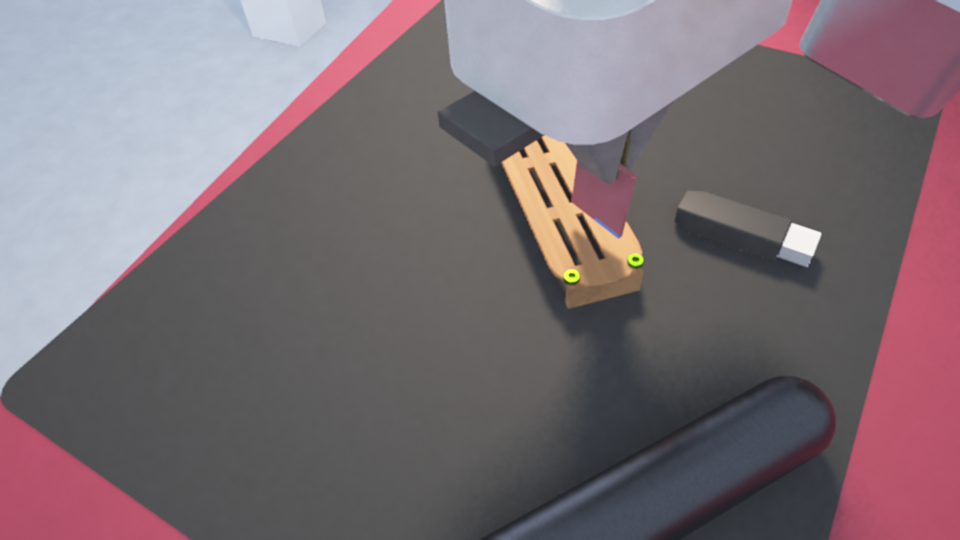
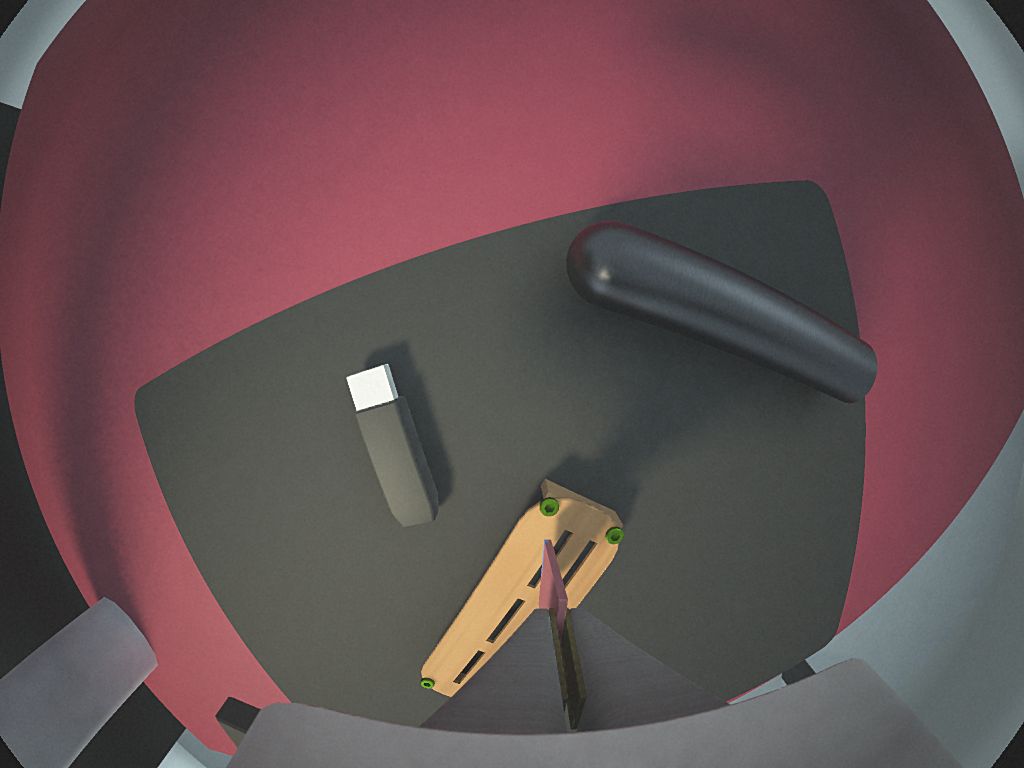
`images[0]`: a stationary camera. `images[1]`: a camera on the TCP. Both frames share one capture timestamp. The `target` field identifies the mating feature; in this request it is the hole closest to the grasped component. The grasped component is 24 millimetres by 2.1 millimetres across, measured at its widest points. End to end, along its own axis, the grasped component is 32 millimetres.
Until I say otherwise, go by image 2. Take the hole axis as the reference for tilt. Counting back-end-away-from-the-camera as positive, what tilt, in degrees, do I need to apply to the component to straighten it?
4 degrees
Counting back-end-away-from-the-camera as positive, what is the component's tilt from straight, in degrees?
-4 degrees
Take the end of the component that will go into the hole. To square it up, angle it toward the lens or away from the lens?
Toward the lens
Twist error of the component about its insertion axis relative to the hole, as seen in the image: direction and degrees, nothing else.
counterclockwise 25°
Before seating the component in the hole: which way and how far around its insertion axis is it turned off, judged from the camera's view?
counterclockwise 25°
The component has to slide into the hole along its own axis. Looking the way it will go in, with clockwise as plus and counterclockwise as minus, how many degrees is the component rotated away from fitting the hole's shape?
-25°
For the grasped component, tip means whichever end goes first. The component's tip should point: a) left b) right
b
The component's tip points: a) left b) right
a
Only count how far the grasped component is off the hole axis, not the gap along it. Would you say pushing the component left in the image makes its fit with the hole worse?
Yes
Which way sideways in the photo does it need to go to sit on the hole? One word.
right
